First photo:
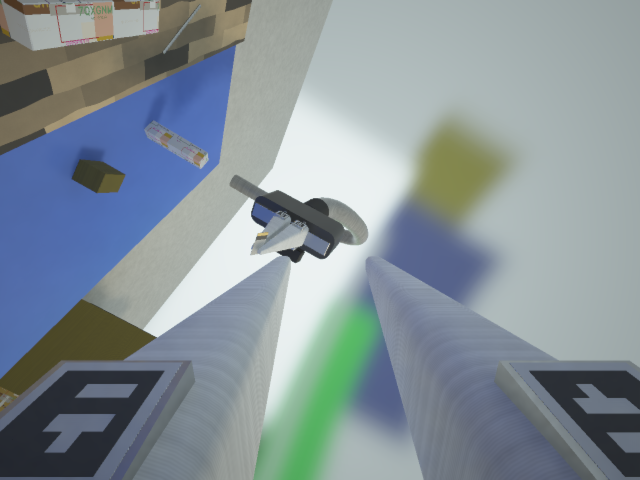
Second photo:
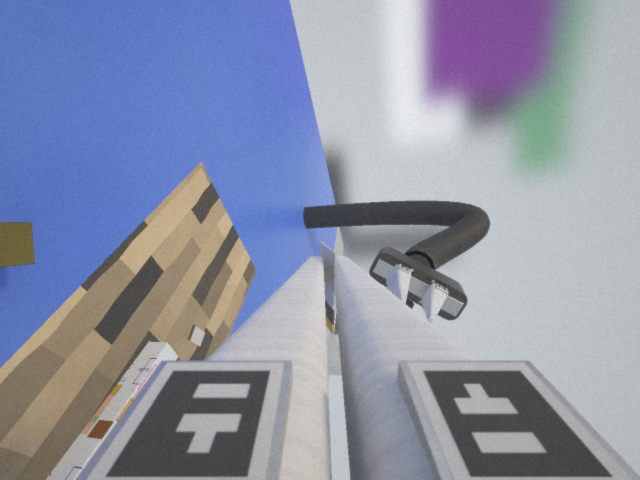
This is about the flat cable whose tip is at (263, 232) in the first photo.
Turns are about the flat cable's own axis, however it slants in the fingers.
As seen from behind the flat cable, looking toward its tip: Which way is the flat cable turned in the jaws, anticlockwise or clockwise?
Anticlockwise
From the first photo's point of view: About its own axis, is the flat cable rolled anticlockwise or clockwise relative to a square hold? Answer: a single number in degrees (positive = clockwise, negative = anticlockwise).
+17
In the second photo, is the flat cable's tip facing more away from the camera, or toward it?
Away
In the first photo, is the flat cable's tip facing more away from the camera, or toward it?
Toward
